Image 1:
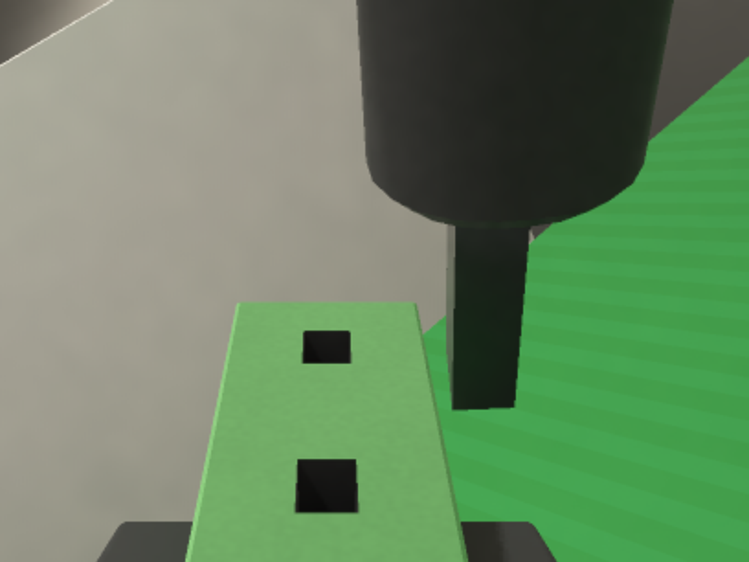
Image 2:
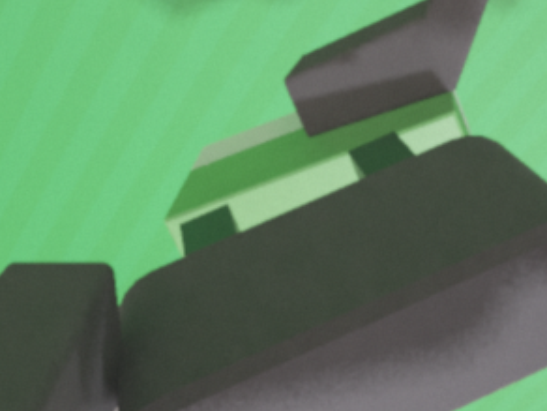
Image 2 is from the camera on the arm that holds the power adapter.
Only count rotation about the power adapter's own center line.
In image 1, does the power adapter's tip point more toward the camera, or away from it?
away
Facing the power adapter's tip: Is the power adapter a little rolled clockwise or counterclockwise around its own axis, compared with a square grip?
clockwise
